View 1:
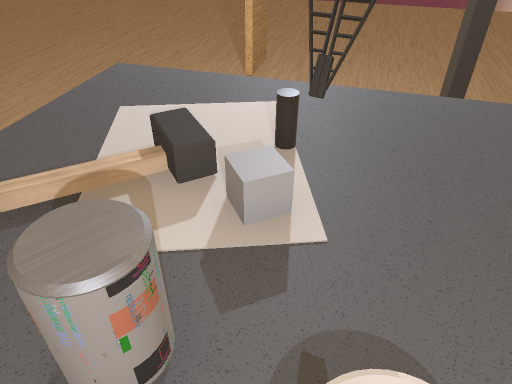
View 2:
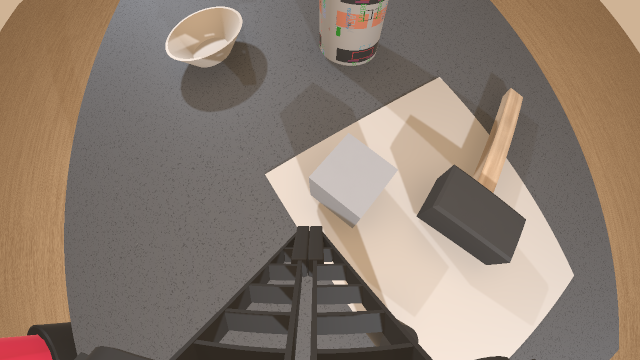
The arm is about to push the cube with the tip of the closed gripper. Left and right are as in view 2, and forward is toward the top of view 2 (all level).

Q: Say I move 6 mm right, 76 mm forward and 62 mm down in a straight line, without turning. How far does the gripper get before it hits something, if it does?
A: About 82 mm
